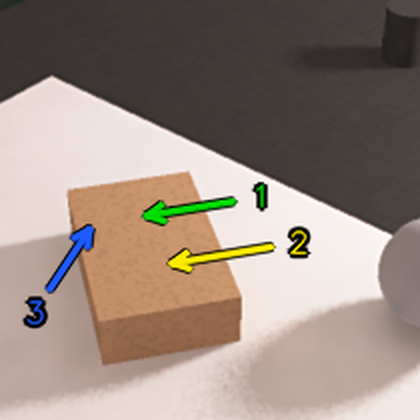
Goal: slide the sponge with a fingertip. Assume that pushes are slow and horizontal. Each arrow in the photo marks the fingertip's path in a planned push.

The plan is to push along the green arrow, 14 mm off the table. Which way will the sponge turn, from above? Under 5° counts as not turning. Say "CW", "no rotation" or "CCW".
CCW
